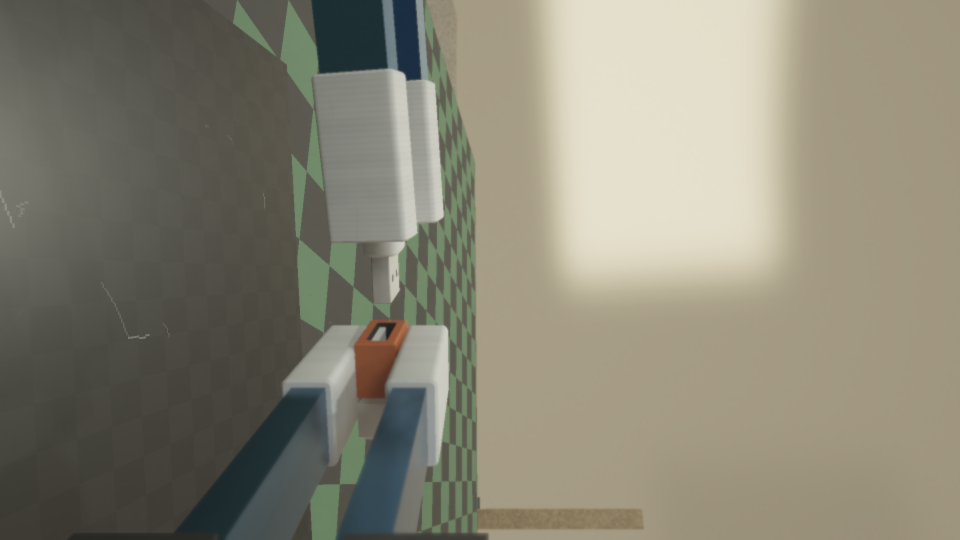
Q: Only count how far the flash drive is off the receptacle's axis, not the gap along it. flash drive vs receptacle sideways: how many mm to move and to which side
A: 1.5 mm, left

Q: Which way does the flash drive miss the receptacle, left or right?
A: right

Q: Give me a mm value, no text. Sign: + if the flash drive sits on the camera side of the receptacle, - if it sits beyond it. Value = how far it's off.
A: -14.7

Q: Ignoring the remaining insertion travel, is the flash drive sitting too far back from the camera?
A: Yes.

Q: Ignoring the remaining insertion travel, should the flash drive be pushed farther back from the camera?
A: No.
